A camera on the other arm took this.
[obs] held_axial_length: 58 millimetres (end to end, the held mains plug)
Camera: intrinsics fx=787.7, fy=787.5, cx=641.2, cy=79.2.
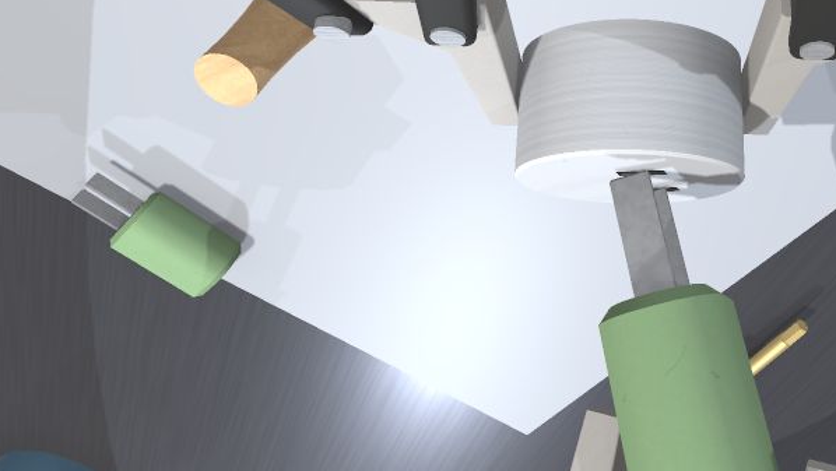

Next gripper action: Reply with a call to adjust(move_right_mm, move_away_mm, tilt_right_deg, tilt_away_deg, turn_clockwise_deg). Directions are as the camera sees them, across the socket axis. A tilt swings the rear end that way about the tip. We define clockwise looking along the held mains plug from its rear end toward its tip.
adjust(1.8, 1.9, -14, 3, 2)

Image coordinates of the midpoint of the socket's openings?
(649, 181)

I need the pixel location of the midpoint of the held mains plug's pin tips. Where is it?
(638, 184)

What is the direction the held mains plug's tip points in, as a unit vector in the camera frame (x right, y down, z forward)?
[-0.22, -0.89, 0.39]

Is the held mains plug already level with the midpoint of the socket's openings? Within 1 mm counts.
yes

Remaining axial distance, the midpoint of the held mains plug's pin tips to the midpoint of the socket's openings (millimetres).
0.8 mm

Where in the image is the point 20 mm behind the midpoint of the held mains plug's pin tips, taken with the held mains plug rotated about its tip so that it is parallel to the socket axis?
(637, 311)

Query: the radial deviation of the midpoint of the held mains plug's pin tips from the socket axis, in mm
2.6
